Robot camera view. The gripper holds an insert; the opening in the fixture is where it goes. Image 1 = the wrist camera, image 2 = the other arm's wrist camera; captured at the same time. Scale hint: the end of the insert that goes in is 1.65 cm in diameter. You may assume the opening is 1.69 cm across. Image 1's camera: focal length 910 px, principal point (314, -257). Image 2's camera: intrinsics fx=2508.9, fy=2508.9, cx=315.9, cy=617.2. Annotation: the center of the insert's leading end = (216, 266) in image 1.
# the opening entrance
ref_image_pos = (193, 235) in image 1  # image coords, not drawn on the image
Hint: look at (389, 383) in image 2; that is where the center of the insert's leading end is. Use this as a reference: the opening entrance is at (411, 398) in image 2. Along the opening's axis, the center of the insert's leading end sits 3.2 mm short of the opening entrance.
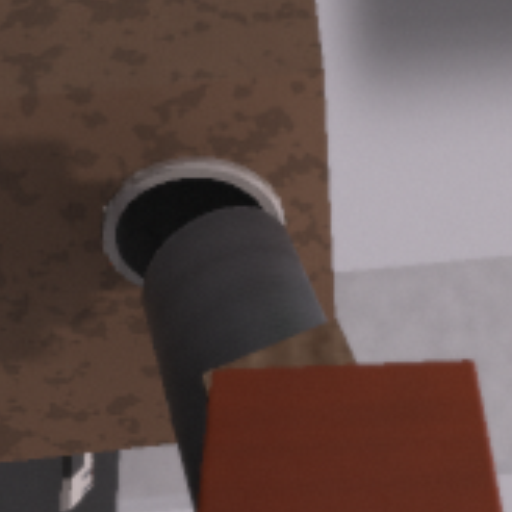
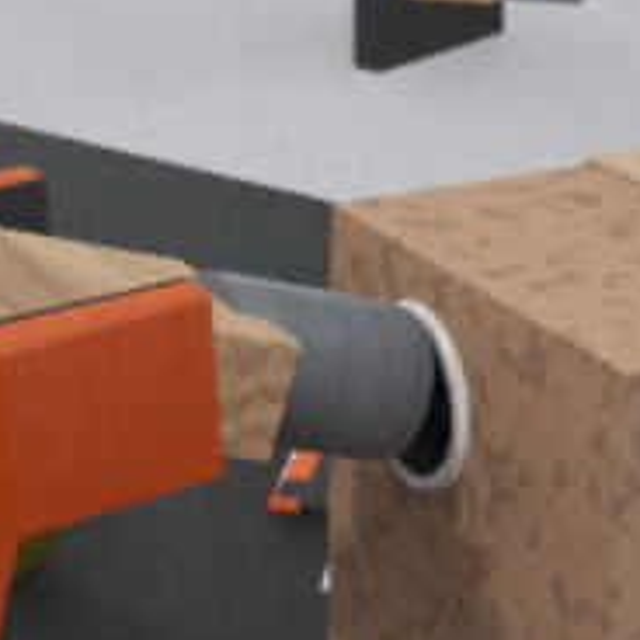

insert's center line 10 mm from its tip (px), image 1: (245, 350)
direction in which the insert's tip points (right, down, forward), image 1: [-0.38, -0.33, 0.87]
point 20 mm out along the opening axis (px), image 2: (239, 431)
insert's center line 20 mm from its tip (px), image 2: (222, 357)
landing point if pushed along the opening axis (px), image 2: (416, 378)
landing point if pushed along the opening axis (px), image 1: (217, 239)

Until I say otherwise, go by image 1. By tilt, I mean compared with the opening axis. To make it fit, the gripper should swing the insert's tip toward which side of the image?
Right

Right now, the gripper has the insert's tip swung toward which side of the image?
Left

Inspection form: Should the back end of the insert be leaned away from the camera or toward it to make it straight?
The back end should be leaned 2.6° away from the camera.

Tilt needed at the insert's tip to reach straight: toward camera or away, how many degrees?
Toward, 2.6°

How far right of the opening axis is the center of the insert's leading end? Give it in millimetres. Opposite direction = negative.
3

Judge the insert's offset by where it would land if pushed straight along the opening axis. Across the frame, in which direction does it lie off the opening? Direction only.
right

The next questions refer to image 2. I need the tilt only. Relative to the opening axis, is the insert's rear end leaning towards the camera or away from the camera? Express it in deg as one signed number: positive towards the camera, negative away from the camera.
7.2

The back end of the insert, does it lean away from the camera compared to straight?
No

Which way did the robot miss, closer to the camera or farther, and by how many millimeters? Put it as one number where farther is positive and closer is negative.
-2 mm

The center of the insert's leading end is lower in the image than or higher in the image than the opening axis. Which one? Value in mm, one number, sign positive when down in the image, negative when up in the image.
-2

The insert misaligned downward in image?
No
